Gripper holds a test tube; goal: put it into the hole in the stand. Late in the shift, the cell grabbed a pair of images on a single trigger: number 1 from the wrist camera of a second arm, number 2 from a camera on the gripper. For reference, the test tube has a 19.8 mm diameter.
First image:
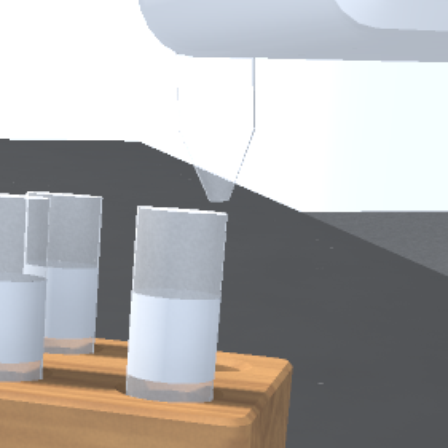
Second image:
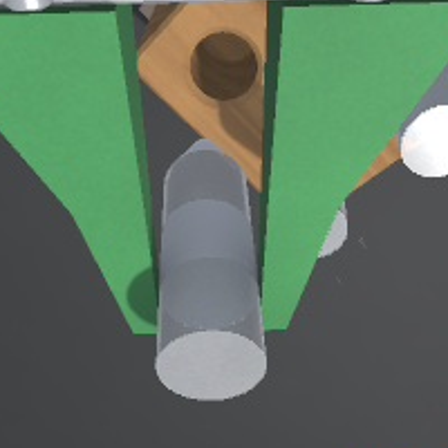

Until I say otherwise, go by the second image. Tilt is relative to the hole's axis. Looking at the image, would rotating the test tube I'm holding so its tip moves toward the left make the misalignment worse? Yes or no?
Yes
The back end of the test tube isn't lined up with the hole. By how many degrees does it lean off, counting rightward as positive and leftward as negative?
+6.2°
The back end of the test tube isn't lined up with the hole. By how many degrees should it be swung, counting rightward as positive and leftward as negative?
-6.2°
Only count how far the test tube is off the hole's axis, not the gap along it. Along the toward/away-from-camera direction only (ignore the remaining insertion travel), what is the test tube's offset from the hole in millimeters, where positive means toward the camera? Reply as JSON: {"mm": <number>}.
{"mm": -3.0}
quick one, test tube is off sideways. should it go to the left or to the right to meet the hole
to the right
